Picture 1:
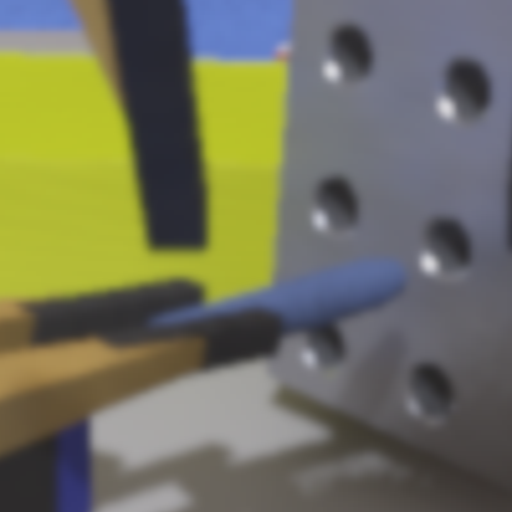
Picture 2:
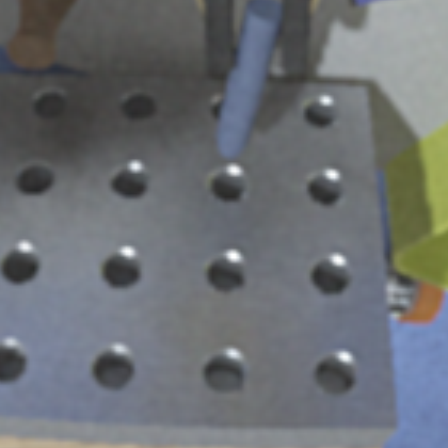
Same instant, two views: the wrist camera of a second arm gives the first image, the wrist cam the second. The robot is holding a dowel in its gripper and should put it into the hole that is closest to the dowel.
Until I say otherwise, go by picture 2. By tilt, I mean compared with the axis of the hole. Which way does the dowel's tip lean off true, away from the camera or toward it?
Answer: Toward
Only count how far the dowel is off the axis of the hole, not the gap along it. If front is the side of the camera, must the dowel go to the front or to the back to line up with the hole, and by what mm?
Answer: To the front, 3.0 mm.
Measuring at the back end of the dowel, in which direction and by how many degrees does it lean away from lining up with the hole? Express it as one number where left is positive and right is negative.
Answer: -7°
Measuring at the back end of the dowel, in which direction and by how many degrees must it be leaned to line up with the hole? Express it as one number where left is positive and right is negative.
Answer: +7°
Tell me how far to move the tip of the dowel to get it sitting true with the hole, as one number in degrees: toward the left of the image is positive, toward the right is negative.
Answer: -7°
